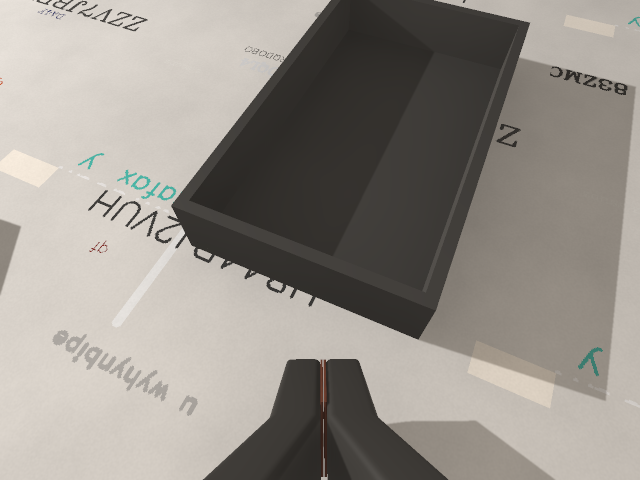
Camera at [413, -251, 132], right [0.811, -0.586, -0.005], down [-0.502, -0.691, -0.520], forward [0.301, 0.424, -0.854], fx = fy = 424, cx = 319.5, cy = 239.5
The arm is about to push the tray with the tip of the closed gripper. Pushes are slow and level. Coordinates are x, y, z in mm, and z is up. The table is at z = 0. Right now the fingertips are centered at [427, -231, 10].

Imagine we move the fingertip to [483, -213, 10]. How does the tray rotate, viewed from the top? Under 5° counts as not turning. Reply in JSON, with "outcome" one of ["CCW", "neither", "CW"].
{"outcome": "CCW"}

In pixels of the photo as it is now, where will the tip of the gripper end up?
[425, 246]

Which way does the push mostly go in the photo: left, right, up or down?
up

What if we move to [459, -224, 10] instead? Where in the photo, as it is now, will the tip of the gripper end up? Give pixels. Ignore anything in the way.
[392, 309]

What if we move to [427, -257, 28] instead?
[395, 477]
